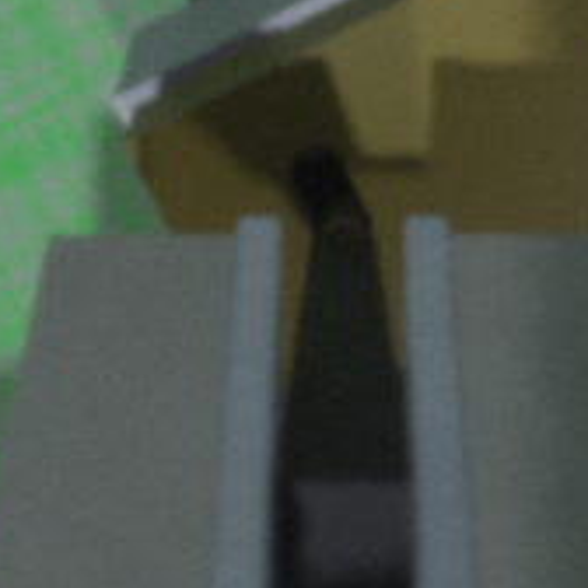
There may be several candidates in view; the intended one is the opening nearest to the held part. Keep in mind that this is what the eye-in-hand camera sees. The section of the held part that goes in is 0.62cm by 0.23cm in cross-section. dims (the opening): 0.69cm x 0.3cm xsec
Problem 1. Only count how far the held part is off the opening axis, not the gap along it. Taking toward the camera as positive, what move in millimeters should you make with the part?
1.6 mm
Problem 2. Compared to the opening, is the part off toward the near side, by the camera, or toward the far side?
Toward the far side, 1.6 mm.
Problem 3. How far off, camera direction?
1.6 mm too far from the camera.
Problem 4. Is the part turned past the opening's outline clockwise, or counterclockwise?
clockwise
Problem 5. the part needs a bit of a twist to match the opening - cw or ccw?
ccw
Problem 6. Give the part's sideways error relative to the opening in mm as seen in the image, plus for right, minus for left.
+0.8 mm
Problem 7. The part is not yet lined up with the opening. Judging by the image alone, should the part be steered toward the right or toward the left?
Toward the left
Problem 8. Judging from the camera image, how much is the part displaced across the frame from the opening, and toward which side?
0.8 mm toward the right
